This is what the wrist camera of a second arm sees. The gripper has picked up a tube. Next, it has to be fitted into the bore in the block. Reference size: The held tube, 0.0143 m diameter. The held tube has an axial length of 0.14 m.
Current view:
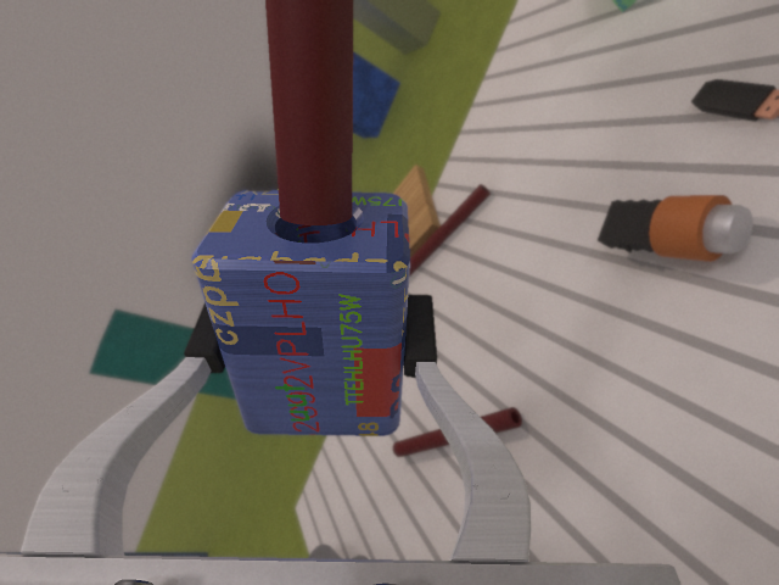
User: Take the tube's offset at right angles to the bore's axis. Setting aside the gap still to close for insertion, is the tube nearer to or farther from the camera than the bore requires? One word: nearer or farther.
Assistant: nearer
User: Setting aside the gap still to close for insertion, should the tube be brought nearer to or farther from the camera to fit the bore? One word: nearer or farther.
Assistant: farther
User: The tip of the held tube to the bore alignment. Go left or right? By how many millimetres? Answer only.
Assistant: 0 mm
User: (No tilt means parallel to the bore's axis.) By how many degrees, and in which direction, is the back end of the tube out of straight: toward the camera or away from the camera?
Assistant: 12°, away from the camera
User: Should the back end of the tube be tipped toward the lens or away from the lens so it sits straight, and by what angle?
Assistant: Toward the lens, 12°
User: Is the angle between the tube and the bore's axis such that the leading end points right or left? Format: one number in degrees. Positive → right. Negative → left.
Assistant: -4
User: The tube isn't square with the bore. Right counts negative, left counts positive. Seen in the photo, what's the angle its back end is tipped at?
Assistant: -4°
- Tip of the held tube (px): [316, 214]
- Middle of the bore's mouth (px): [315, 217]
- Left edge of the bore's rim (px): [273, 220]
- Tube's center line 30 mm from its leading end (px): [311, 41]
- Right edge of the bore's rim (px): [356, 215]
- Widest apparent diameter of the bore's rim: 83 px
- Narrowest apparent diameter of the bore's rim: 39 px
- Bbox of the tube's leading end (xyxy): [280, 205, 352, 225]
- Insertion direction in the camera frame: [-0.02, 0.78, 0.62]
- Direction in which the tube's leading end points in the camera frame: [-0.05, 0.90, 0.44]
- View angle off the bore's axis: 62 degrees
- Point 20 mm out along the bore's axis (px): [306, 119]
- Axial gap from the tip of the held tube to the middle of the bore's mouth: 3 mm
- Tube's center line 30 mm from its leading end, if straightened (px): [300, 43]
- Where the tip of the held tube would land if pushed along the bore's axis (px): [317, 225]
